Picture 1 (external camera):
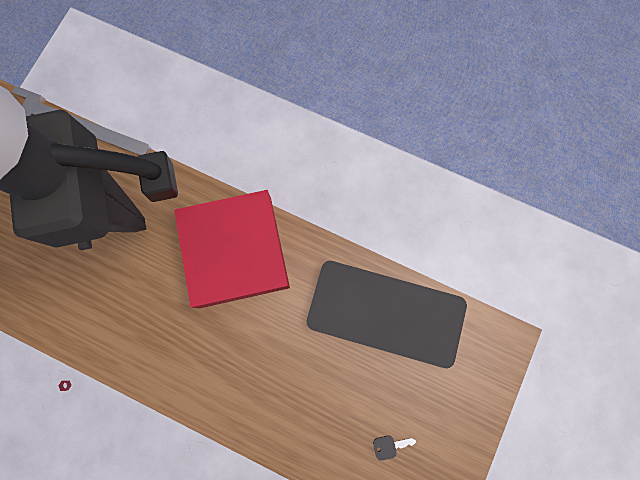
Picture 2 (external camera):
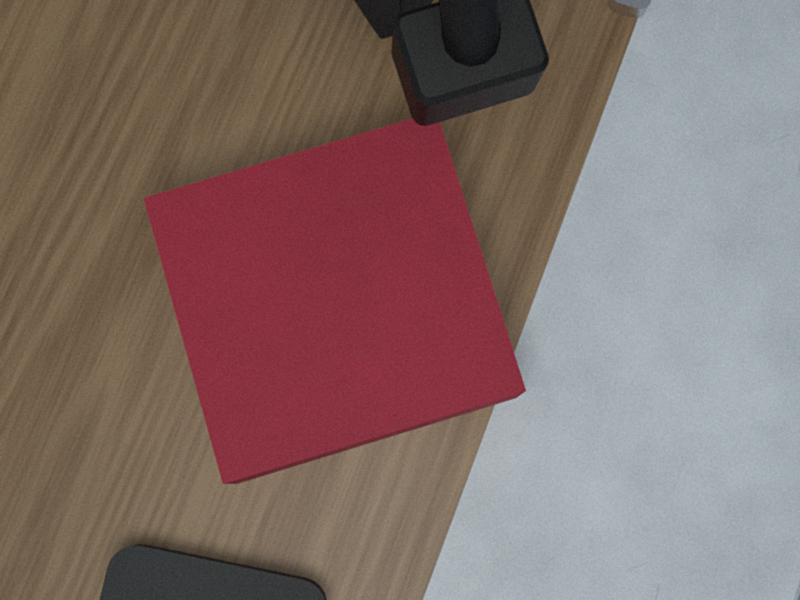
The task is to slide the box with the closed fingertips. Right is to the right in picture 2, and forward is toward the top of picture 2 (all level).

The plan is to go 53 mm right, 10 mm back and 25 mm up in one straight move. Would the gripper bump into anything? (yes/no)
no
